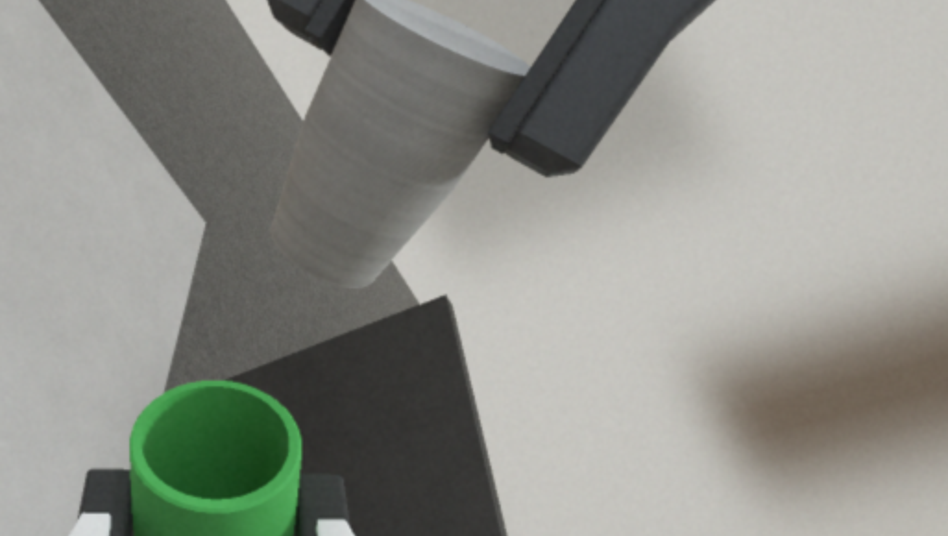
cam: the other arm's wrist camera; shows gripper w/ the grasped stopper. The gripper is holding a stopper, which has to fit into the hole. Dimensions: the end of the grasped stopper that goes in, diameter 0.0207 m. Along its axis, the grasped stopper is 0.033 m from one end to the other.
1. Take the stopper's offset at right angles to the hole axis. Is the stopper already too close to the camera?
No
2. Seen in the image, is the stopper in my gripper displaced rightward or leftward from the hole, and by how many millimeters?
Rightward, 13.3 mm
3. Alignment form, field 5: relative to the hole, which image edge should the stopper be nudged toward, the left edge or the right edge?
Left edge
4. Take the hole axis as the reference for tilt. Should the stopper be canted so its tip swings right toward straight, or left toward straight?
Right
